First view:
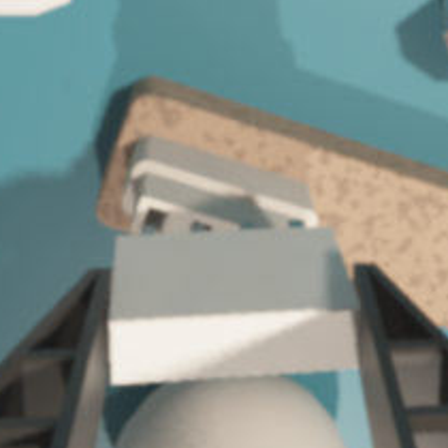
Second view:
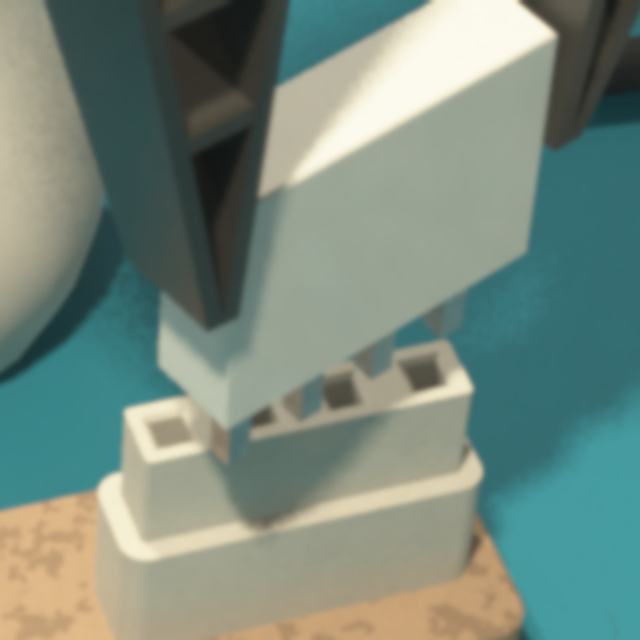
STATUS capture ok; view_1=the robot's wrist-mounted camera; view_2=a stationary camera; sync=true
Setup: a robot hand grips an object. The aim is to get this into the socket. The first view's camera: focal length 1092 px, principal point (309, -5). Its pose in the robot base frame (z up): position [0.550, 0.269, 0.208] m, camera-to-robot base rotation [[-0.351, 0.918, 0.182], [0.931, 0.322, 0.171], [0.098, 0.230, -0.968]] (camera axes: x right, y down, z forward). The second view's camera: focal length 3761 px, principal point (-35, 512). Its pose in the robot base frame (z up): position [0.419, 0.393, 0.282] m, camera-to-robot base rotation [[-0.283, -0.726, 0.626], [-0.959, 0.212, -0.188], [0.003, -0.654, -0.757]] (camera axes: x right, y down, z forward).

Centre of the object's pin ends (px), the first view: (222, 229)
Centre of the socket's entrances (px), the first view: (222, 239)
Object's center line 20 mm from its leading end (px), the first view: (229, 288)
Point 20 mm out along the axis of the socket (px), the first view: (225, 298)
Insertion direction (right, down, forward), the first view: [-0.10, -0.23, 0.97]
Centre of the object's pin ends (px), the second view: (337, 386)
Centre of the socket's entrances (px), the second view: (299, 400)
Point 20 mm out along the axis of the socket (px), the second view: (315, 240)
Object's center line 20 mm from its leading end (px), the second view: (351, 228)
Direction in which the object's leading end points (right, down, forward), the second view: [0.02, 0.63, 0.78]
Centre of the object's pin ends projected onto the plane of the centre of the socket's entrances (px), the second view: (332, 429)
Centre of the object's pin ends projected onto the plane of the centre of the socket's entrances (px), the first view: (221, 215)
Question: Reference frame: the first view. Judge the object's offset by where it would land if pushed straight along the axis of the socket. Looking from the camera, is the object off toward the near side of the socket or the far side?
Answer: Near side
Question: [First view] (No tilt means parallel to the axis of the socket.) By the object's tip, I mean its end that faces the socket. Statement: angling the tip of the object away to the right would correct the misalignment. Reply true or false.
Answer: true
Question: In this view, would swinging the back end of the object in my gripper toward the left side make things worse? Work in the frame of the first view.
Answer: No
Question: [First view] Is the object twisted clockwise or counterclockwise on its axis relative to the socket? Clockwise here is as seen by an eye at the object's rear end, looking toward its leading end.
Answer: Counterclockwise
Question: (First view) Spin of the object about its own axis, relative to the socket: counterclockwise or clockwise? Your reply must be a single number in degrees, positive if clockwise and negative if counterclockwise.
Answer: -20
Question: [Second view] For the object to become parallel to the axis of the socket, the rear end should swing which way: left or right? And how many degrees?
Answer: 1 deg right
